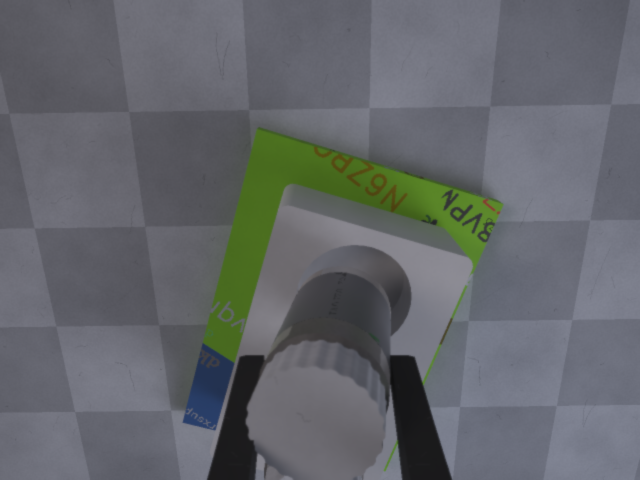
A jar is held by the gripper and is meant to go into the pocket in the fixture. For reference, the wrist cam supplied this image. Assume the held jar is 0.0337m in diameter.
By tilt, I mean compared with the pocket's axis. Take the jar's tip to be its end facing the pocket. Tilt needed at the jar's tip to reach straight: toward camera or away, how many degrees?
Toward, 3°
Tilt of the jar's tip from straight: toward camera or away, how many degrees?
Away, 3°
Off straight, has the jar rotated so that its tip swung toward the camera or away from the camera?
Away from the camera
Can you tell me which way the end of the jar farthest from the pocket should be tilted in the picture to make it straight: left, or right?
Right
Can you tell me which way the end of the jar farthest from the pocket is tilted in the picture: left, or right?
Left
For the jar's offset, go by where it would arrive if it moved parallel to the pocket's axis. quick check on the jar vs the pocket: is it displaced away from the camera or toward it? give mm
toward the camera, 1 mm
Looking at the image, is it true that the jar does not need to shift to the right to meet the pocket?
No
